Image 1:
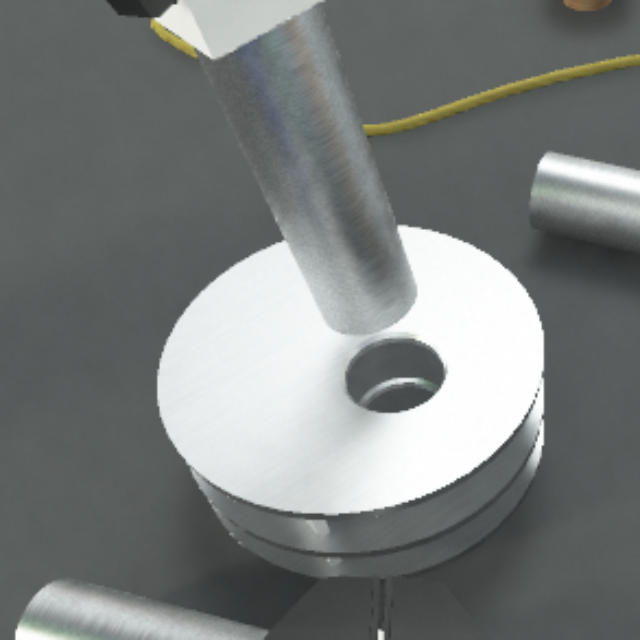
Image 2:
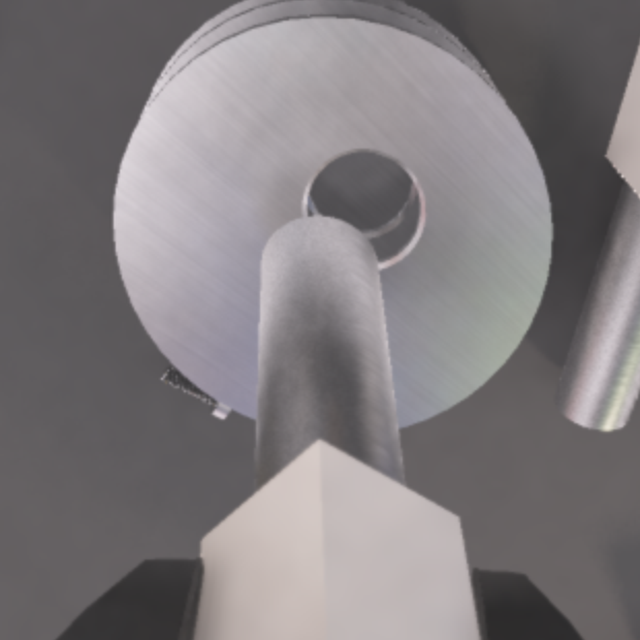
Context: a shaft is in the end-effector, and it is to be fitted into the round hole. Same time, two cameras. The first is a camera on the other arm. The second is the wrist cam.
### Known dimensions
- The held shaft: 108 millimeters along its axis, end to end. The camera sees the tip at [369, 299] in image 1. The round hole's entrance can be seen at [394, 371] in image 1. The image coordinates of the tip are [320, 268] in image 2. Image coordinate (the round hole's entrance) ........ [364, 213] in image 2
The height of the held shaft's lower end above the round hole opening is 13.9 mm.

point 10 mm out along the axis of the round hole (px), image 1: [388, 343]
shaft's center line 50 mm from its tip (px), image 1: [293, 113]
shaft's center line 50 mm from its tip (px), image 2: [328, 430]
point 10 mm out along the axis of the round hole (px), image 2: [367, 231]
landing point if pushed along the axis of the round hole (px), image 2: [319, 242]
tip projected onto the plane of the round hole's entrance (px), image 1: [378, 338]
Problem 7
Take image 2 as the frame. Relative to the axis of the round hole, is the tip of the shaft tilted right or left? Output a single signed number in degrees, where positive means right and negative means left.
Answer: 0.8
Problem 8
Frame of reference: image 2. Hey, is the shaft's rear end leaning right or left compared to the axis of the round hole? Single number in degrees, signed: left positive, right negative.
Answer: 0.8
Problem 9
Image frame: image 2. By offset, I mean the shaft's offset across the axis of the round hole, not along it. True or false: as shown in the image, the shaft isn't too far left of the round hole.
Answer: False
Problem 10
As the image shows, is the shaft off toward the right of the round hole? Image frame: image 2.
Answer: No
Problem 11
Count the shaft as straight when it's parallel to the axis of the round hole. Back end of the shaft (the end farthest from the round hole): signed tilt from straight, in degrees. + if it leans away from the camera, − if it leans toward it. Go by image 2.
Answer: 8.3°
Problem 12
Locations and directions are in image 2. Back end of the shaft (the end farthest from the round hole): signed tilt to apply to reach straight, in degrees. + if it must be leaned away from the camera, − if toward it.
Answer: -8.3°
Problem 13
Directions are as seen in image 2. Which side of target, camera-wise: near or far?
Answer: Far.
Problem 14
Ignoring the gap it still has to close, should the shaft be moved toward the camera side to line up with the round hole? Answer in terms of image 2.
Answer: Yes
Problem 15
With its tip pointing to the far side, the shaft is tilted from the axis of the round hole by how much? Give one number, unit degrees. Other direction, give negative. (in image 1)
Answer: -3.4
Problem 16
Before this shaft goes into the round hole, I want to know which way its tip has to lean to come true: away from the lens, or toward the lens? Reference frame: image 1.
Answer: Away from the lens
